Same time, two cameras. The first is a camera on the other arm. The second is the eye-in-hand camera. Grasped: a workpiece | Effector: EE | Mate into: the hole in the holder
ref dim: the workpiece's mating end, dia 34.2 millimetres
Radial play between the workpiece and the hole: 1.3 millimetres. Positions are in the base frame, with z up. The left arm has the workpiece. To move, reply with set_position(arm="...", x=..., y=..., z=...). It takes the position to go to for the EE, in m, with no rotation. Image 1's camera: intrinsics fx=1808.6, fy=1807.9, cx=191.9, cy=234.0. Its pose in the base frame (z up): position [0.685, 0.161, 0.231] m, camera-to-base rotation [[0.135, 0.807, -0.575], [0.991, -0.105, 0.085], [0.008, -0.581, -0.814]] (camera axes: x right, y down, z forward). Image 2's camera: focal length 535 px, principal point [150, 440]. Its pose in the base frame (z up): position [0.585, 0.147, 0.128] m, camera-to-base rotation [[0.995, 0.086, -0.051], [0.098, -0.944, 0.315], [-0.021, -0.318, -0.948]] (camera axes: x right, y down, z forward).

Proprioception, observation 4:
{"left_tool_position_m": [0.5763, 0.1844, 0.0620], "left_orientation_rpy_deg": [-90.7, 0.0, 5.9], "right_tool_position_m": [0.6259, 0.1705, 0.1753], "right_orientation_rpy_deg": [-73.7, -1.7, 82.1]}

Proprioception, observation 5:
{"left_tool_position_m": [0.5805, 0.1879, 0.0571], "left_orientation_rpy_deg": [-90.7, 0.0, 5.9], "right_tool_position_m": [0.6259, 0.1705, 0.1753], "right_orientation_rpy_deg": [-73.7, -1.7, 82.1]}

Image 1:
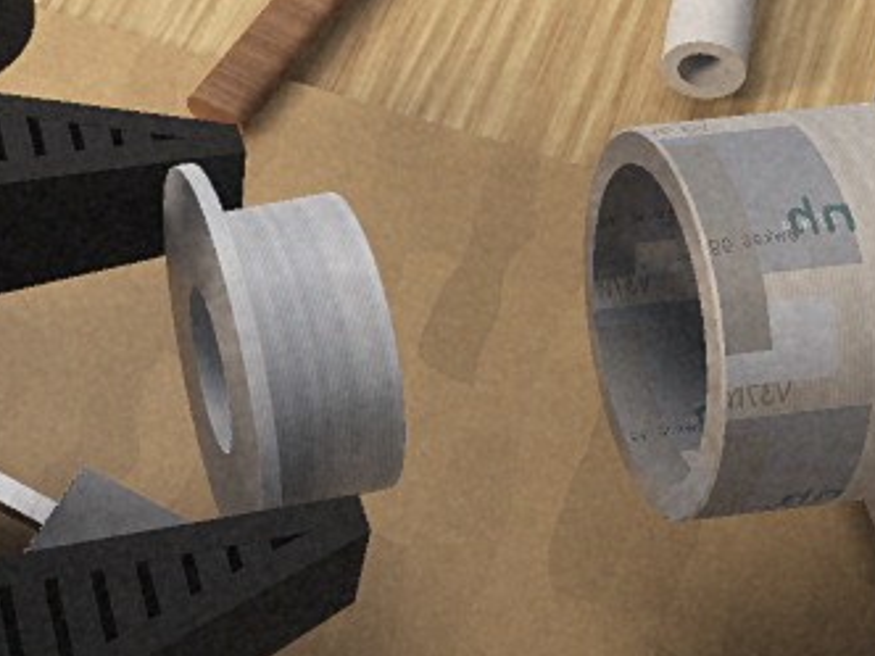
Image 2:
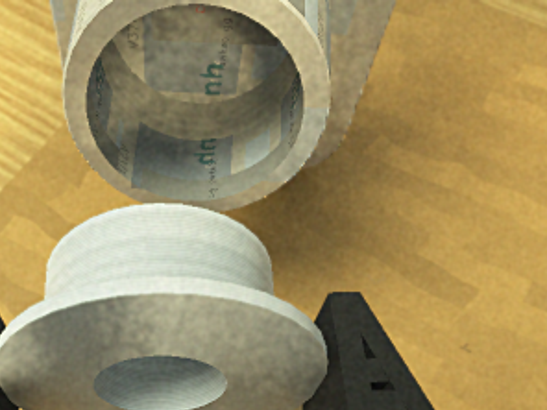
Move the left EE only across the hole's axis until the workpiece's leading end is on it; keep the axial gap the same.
set_position(arm="left", x=0.5833, y=0.1879, z=0.0581)
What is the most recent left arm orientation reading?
[-90.7, 0.0, 5.9]
